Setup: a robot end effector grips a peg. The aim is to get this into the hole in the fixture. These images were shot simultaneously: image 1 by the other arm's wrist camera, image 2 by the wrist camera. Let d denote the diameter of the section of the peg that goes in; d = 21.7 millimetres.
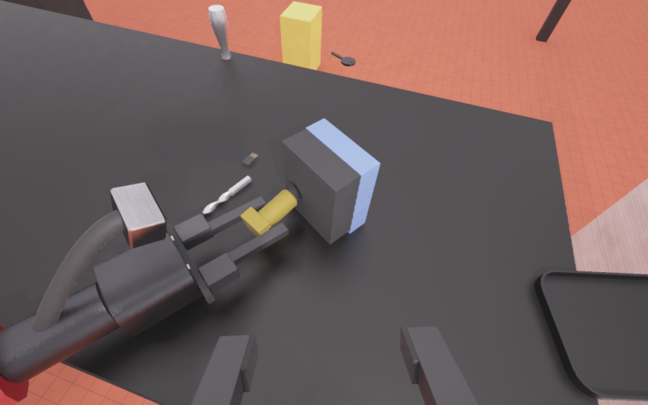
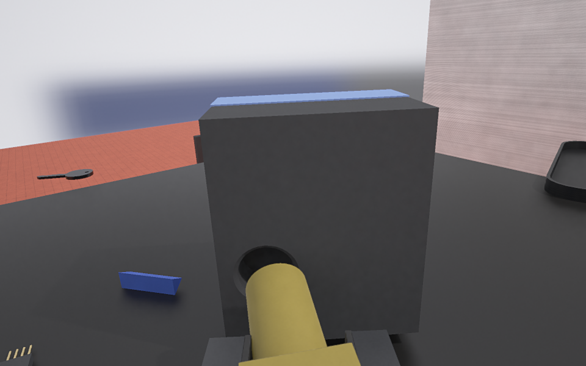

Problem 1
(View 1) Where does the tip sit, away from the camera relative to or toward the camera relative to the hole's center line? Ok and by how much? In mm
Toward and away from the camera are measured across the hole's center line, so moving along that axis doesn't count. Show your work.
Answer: View 1: tip at [291, 196], hole at [295, 191]
View 2: tip at [275, 283], hole at [266, 274]
Let g be the gap along the axis, d the offset away from view 1's camera, and s the offset downward in view 1
s ≈ 2.3 mm
In view 1 it looks 6.1 mm out along the axis: 0.94 g + 0.35 d = 6.1
In view 2 it looks 3.1 mm out along the axis: 0.55 g + 0.73 d + 0.4 s = 3.1
Solving: g = 7.5 mm, d = -2.6 mm
=> toward, 2.6 mm
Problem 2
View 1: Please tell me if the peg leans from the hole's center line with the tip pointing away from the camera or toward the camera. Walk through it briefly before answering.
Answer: If it were straight, the peg would be seen about 70° from end-on
It's seen about 74° from end-on
Its back end leans 74 - 70 = 4° away from the camera, so its tip points toward the camera
=> toward
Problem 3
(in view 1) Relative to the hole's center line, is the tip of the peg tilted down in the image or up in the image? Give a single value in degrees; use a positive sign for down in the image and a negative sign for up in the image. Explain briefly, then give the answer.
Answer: Tip at [291, 196]
50 mm back along its center line: [256, 227]
If it were straight, that would be at [251, 220]
The difference has a component of 8.7 px down in the image
At about 0.99 px/mm, that's 8.7 / 0.99 = 8.8 mm
Its back end leans asin(8.8 / 50) = 10° that way, so its tip points up in the image
=> -10
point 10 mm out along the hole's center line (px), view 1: [287, 195]
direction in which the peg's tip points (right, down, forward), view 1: [0.68, -0.65, 0.34]
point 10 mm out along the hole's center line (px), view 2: [266, 290]
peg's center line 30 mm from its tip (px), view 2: [290, 354]
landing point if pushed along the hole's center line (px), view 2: [275, 272]
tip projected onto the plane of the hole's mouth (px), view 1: [296, 192]
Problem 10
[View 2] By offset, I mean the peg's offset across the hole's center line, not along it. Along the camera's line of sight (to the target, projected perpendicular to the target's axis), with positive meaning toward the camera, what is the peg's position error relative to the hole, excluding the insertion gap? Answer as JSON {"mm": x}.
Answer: {"mm": 1.2}
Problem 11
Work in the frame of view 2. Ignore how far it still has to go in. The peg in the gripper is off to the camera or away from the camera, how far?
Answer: To the camera, 1.2 mm.
